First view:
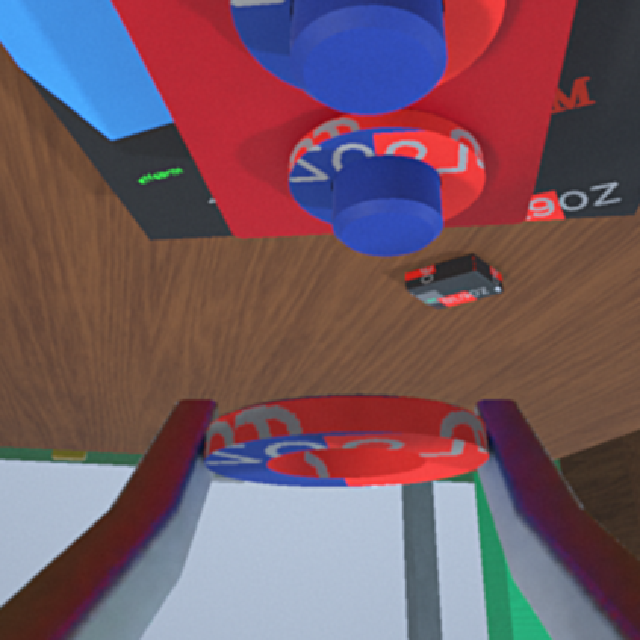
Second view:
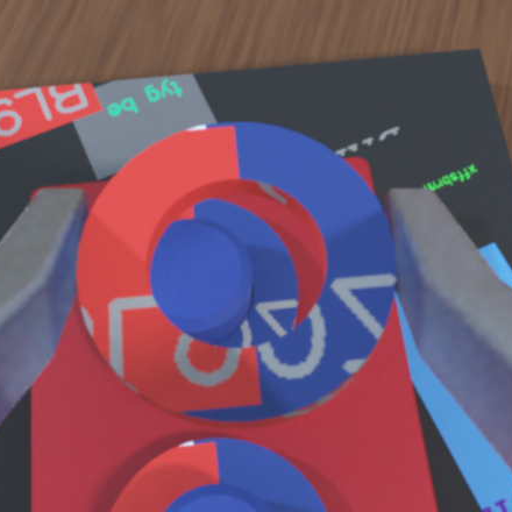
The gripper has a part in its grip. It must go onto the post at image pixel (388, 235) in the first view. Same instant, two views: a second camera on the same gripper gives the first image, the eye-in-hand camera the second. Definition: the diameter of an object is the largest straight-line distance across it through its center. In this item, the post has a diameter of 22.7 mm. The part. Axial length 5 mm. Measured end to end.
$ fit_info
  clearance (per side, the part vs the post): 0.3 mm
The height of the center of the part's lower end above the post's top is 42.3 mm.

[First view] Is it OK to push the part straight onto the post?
No. Move the part 8 mm to the right and 17 mm further from the camera. Then slide it straight on.
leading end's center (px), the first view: x=346, y=432
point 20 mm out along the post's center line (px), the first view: x=391, y=329
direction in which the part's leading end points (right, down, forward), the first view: [-0.02, -0.85, 0.53]
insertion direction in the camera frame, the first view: [0.00, -0.85, 0.52]
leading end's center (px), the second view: x=237, y=272
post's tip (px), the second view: x=191, y=269
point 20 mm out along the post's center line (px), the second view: x=185, y=226
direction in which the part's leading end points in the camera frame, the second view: [0.01, 0.45, 0.89]
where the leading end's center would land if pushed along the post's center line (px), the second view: x=236, y=357
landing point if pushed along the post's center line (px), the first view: x=346, y=193
